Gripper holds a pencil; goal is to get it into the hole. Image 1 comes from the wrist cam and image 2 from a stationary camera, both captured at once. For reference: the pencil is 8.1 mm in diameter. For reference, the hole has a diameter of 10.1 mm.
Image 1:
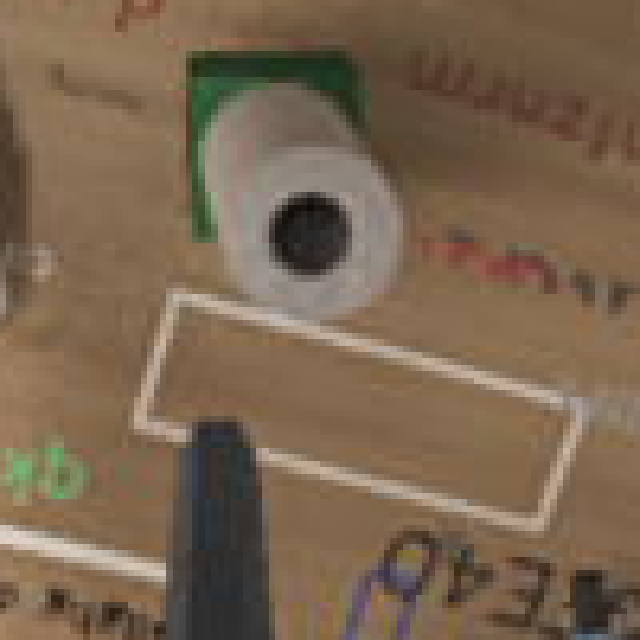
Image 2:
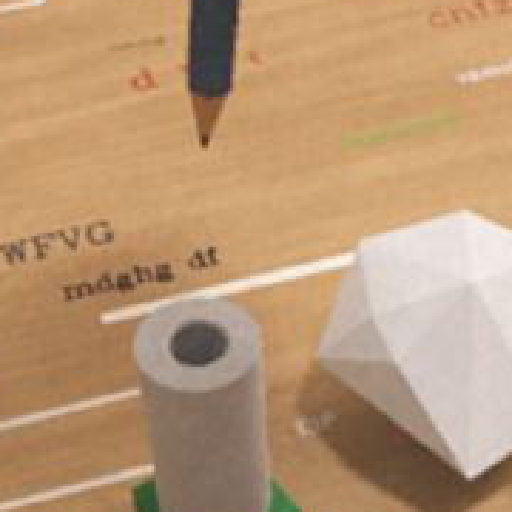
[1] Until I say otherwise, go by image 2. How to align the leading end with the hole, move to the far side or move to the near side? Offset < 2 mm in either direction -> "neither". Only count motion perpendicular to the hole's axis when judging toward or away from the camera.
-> Near side
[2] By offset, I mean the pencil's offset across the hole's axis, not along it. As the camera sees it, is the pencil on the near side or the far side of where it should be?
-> the far side
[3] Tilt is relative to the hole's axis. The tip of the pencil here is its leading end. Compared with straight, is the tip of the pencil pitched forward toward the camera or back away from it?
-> The tip is pitched back away from the camera.
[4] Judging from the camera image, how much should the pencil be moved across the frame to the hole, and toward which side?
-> 4.5 mm toward the left
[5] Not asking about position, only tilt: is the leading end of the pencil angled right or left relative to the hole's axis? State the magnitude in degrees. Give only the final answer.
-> Left, 7°
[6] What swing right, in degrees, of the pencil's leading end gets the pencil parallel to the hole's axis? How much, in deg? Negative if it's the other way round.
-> 7
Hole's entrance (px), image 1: [312, 235]
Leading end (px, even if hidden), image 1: [217, 424]
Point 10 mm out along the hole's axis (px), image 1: [321, 257]
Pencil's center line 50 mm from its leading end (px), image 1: [217, 553]
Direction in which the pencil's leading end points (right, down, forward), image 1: [0.00, -0.35, 0.94]
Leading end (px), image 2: [204, 147]
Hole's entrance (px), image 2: [197, 342]
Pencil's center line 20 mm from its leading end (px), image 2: [211, 48]
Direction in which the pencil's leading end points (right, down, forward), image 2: [-0.12, 0.49, 0.87]
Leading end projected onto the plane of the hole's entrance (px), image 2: [215, 262]
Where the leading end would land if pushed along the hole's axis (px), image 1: [204, 352]
